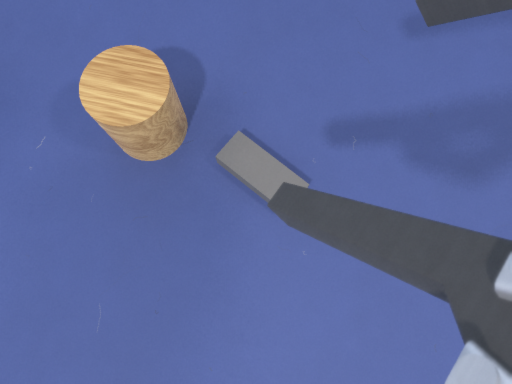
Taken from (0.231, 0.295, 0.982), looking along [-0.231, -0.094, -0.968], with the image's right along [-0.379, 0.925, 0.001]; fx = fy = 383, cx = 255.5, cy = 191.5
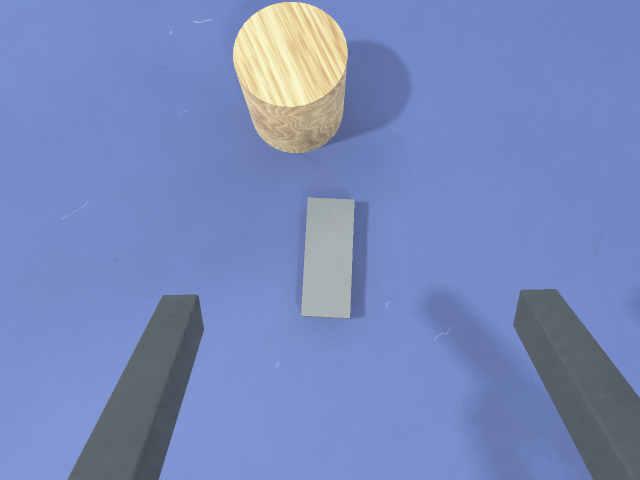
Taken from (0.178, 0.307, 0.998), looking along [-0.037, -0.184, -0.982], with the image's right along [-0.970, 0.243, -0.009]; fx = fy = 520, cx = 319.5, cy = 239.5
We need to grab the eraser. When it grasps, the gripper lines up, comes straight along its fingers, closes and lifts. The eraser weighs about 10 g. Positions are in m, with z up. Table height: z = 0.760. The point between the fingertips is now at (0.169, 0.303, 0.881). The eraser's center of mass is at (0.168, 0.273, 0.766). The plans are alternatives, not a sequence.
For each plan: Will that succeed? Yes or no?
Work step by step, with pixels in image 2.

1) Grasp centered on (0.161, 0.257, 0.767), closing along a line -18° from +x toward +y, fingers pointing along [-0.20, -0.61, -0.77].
Open fingertips: (256, 215) and (410, 227)
Their height above the table: 0.007 m
Way in: clear.
The fingers overlap it by 0.010 m from their tips.
Width at the pads: 0.020 m
Once gripped, the pads press on it head-on.
Weight: about 10 g
Center of mass: (328, 258)
The pads can hold that.
Answer: Yes

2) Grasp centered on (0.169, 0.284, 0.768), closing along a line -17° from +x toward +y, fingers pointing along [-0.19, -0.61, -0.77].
Open fingertips: (251, 278) and (410, 286)
Their height above the table: 0.008 m
Way in: clear.
The fingers overlap it by 0.008 m from their tips.
Width at the pads: 0.020 m
Once gripped, the pads press on it head-on.
Weight: about 10 g
Center of mass: (328, 258)
The pads can hold that.
Answer: Yes

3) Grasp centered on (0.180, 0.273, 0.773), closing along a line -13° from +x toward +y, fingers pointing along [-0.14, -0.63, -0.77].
Open fingertips: (219, 265) and (380, 261)
Their height above the table: 0.013 m
Way in: clear.
The fingers overlap it by 0.002 m from their tips.
Width at the pads: 0.021 m
Once gripped, the pads press on it about 15° from head-on.
Weight: about 10 g
Center of mass: (328, 258)
The pads can hold that.
Answer: Yes

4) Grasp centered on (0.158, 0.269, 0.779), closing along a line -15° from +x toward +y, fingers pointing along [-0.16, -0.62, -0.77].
Open fingertips: (266, 238) and (430, 240)
Their height above the table: 0.019 m
Way in: clear.
Between the pads: nothing. They close 0.005 m short of it.
Answer: No

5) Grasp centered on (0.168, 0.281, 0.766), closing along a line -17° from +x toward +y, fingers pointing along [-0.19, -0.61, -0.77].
Open fingertips: (254, 271) and (410, 279)
Their height above the table: 0.006 m
Way in: clear.
The fingers overlap it by 0.011 m from their tips.
Width at the pads: 0.020 m
Once gripped, the pads press on it head-on.
Weight: about 10 g
Center of mass: (328, 258)
The pads can hold that.
Answer: Yes
